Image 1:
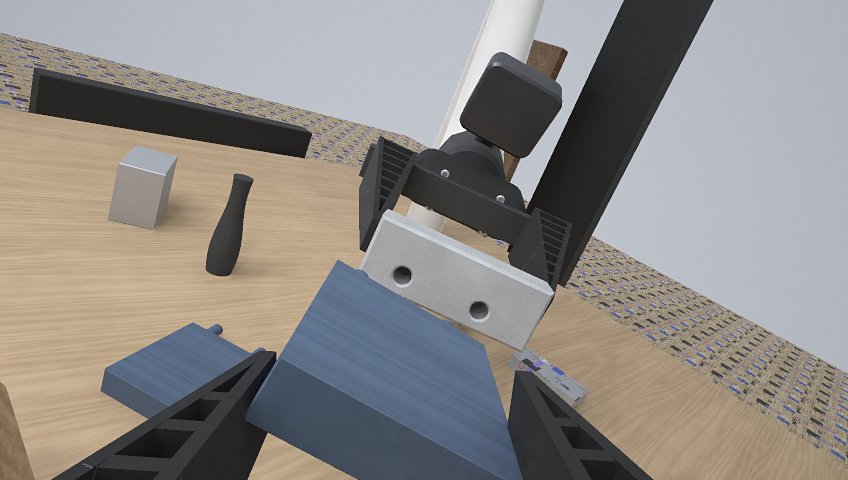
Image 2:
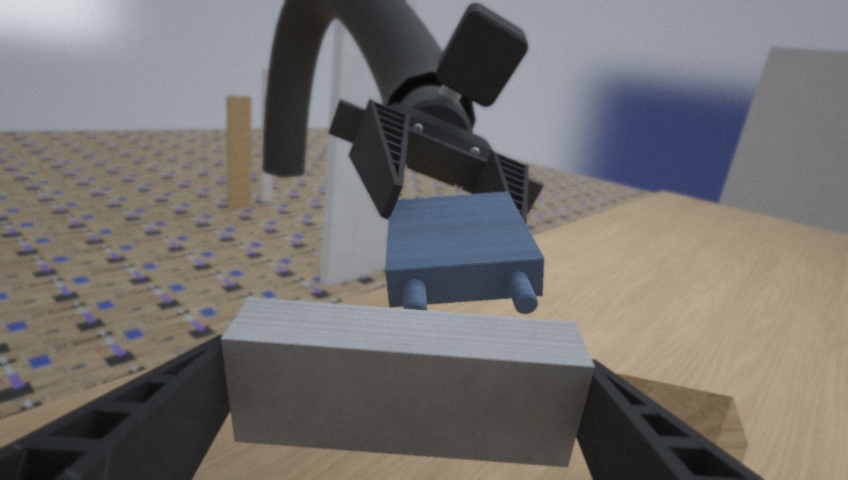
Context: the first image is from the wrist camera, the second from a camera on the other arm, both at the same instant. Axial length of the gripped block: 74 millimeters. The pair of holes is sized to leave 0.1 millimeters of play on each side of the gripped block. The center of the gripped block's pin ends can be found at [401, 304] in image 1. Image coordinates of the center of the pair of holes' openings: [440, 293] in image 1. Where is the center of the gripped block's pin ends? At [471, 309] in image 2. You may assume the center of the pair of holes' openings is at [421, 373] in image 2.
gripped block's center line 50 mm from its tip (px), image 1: [394, 384]
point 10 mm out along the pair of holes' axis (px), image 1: [440, 302]
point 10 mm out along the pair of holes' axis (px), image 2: [423, 346]
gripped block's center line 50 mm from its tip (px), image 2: [454, 235]
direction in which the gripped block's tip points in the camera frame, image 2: [0.04, 0.43, -0.90]
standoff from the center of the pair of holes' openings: 28.7 mm
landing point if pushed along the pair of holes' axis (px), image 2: [477, 377]
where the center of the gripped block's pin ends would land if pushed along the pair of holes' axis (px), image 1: [409, 279]
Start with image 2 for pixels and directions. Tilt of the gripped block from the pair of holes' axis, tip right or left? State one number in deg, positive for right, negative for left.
4
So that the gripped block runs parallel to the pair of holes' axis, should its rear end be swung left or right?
right
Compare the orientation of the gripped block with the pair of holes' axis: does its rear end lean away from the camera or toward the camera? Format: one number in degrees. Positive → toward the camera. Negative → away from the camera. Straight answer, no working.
1
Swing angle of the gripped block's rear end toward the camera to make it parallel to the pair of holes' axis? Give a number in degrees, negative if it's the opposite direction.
-1
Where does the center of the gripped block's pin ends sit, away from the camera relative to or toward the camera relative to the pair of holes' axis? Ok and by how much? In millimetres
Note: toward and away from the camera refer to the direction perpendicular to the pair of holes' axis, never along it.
away, 1.3 mm
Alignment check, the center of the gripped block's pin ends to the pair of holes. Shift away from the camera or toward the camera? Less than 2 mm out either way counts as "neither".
neither
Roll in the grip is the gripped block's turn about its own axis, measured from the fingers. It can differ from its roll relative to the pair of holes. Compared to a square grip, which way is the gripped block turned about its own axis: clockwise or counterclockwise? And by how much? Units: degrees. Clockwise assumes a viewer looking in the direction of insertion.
clockwise, 27°
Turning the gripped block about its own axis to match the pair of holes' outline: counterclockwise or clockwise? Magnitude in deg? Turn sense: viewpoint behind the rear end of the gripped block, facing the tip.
counterclockwise, 7°
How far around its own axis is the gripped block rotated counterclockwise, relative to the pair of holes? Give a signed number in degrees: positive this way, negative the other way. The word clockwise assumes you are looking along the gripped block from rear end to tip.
-7
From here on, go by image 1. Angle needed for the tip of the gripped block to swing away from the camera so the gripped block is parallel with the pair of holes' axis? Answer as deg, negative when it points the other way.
1
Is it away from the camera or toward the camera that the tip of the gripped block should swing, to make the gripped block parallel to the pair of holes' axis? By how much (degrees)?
away, 1°
